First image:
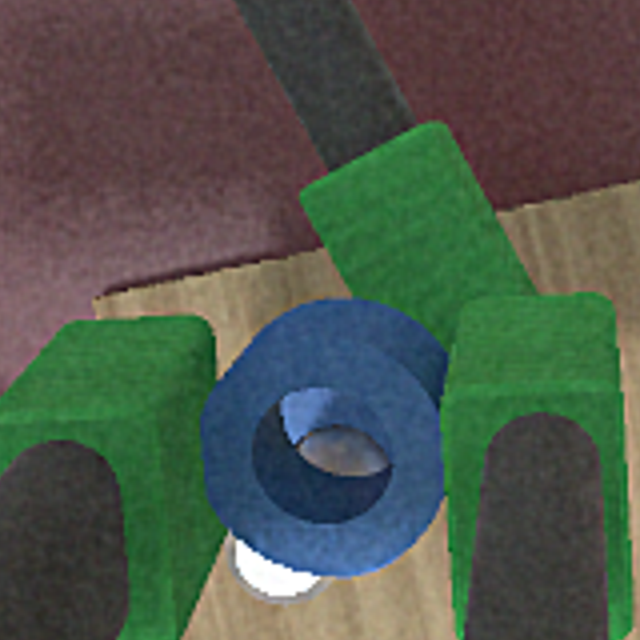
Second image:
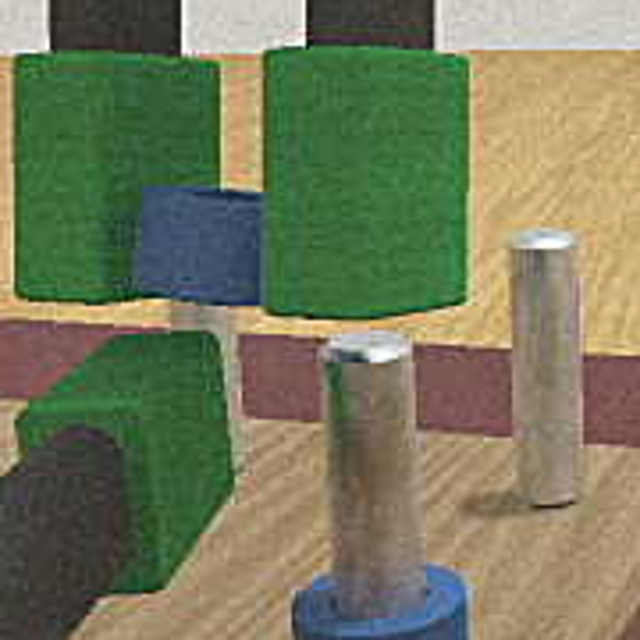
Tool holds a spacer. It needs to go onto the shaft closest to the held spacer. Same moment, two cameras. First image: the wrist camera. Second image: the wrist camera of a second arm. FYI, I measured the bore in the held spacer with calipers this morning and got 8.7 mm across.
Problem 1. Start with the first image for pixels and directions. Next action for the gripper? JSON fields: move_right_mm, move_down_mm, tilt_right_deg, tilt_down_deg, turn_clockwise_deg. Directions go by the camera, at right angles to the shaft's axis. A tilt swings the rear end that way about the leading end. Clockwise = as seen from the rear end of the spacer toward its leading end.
{"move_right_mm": -5.5, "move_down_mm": 10.2, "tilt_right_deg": 3, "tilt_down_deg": -10, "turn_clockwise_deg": 0}
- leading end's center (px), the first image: [349, 412]
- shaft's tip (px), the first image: [281, 548]
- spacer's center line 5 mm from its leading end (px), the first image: [332, 439]
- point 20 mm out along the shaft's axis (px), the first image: [219, 626]
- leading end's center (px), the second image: [229, 293]
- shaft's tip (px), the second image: [365, 339]
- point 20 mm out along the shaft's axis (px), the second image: [352, 111]
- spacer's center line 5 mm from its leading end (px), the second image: [235, 232]
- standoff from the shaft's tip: 6 mm
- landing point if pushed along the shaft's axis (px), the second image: [234, 363]
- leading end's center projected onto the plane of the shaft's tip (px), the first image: [362, 397]
